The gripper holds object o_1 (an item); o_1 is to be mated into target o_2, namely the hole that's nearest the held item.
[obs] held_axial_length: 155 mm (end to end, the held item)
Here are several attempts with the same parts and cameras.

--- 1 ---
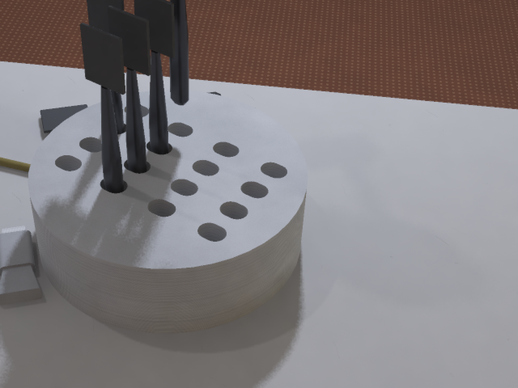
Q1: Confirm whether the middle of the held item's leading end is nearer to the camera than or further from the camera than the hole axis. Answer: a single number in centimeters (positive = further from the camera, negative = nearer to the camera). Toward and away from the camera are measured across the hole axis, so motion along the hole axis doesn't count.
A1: 0.00
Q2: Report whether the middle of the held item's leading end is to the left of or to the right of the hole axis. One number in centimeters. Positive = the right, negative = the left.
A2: 0.00
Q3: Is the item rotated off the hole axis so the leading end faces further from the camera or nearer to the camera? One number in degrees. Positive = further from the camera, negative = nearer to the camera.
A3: 0
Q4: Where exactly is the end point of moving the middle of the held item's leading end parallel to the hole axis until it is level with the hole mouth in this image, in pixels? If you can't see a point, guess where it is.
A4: [180, 129]
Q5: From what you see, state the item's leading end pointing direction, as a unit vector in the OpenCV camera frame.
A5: [-0.04, 0.75, 0.66]
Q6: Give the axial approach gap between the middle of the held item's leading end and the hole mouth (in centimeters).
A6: 2.42 cm

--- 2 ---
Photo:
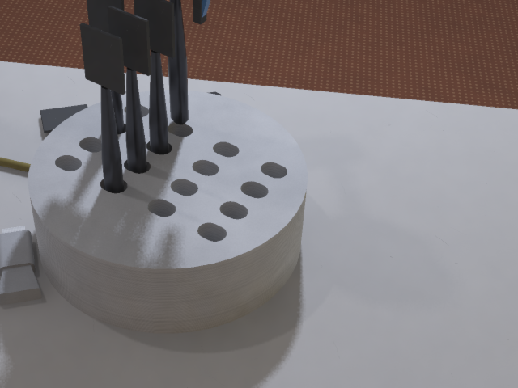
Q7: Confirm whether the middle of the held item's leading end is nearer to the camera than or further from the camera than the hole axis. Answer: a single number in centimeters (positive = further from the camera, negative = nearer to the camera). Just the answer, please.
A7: +0.90
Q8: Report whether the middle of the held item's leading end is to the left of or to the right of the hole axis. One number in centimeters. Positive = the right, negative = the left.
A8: -0.04
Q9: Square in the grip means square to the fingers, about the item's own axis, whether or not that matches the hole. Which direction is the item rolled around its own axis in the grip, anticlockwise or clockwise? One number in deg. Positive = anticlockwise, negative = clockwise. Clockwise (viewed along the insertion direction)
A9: +1
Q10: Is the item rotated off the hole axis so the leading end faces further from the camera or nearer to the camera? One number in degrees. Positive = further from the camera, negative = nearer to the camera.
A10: +3
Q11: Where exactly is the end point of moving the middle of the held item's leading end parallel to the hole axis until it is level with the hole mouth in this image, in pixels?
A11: [179, 122]
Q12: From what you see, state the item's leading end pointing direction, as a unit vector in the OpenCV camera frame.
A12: [-0.03, 0.72, 0.70]
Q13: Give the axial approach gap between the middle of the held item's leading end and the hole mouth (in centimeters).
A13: 0.03 cm

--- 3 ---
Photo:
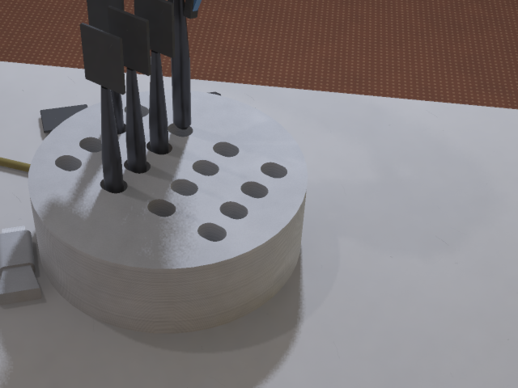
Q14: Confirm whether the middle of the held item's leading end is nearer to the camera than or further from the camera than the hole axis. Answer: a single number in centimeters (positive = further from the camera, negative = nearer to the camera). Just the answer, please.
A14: +0.13
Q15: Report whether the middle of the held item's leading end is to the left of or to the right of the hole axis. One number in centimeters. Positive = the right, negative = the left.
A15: +0.15
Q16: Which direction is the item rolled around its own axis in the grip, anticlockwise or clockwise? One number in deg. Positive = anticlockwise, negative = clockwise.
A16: +8
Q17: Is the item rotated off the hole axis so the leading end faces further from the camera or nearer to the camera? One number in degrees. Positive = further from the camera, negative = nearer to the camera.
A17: 0
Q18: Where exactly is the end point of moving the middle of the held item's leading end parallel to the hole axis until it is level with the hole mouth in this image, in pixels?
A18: [182, 128]
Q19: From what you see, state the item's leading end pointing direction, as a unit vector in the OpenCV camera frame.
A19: [-0.04, 0.75, 0.66]
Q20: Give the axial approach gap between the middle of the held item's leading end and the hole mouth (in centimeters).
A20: 0.15 cm

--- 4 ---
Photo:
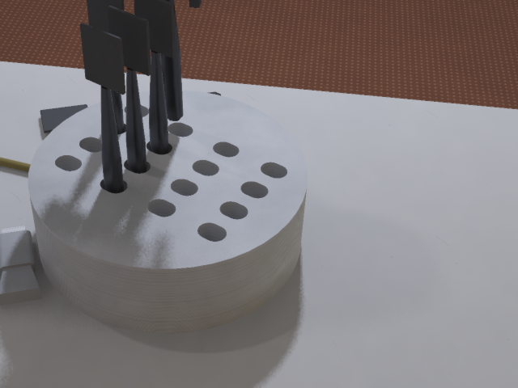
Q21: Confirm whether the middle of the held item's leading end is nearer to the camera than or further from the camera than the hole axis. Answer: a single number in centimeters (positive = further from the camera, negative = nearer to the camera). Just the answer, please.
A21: +0.16
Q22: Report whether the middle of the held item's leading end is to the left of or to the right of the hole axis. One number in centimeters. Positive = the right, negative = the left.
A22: -0.45
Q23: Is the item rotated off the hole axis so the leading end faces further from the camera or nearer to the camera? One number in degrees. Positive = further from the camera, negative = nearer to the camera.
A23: 0
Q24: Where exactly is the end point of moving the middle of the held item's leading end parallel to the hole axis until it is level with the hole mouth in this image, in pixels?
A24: [174, 128]
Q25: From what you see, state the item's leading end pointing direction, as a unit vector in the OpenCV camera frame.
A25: [-0.02, 0.75, 0.66]
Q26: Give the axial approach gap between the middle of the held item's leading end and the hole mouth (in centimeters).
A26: 0.87 cm

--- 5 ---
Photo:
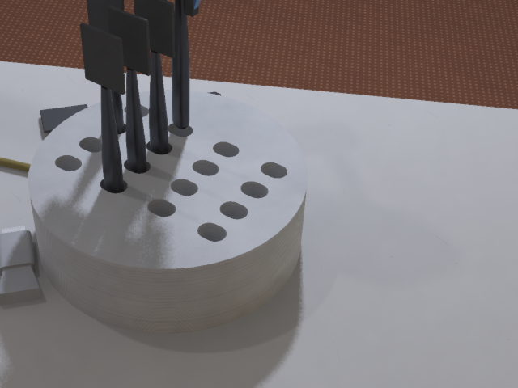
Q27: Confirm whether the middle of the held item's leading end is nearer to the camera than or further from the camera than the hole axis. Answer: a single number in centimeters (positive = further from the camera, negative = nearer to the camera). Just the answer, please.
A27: +0.07
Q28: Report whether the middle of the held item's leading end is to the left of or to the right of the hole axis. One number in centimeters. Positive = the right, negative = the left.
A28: +0.05
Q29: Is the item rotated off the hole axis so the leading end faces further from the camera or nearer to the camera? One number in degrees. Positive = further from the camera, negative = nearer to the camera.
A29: -2
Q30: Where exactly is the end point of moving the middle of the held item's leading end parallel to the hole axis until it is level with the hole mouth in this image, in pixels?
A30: [180, 128]
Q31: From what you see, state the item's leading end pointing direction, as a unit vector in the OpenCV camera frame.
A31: [-0.05, 0.77, 0.64]
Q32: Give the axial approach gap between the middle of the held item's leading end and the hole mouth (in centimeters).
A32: 0.24 cm

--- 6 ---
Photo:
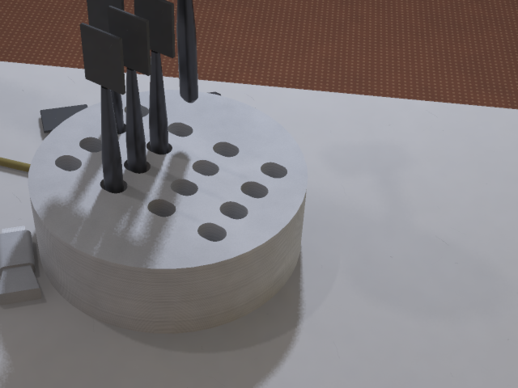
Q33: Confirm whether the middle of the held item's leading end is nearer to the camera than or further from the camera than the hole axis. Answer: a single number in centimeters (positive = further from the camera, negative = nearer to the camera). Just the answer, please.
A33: -0.17
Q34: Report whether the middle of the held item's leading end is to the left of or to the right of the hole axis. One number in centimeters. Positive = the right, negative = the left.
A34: +0.68
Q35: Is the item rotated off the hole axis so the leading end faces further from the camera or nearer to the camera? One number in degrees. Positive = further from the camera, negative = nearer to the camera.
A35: +2
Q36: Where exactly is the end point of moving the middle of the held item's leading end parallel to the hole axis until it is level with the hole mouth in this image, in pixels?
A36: [189, 130]
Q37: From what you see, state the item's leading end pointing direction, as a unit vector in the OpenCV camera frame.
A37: [-0.02, 0.72, 0.69]
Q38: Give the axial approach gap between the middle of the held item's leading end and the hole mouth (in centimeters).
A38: 2.77 cm

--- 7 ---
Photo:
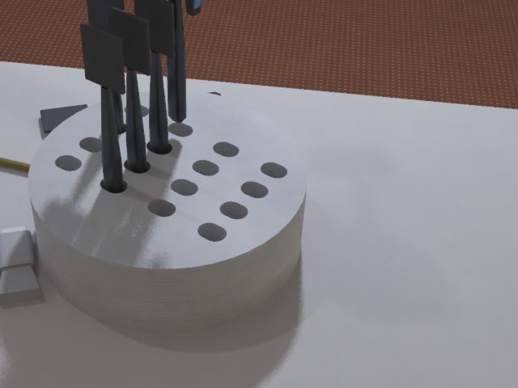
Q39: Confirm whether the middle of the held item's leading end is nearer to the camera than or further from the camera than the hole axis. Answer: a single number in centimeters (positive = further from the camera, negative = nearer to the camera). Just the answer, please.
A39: -0.33
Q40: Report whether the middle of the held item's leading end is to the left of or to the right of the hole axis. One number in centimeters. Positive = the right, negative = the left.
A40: -0.20
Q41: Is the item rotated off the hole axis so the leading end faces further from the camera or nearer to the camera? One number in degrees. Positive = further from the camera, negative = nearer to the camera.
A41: 0
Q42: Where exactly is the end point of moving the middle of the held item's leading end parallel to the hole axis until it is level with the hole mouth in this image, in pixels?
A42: [177, 132]
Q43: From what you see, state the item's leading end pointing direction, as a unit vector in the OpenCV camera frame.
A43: [-0.04, 0.75, 0.66]
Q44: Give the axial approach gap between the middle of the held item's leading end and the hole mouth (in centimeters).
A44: 1.13 cm

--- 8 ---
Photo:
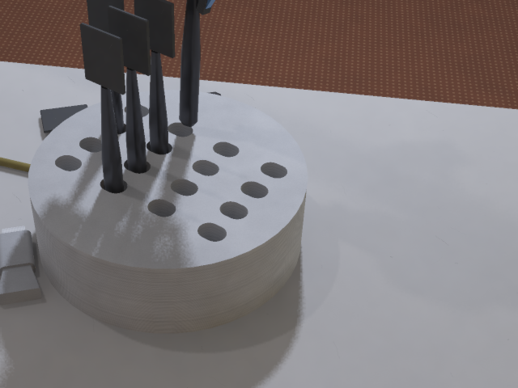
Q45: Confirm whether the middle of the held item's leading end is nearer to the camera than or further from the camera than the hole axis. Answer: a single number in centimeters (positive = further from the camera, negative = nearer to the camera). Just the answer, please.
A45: +0.01
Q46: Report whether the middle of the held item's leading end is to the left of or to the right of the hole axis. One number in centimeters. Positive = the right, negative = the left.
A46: +0.58
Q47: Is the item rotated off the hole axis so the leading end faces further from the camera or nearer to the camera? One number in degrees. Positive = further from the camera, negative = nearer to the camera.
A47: -5
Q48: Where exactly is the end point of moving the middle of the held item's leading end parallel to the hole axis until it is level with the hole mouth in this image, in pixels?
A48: [188, 129]
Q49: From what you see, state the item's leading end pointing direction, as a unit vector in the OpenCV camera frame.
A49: [-0.08, 0.81, 0.59]
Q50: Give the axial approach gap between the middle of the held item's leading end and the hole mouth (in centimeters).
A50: 0.47 cm
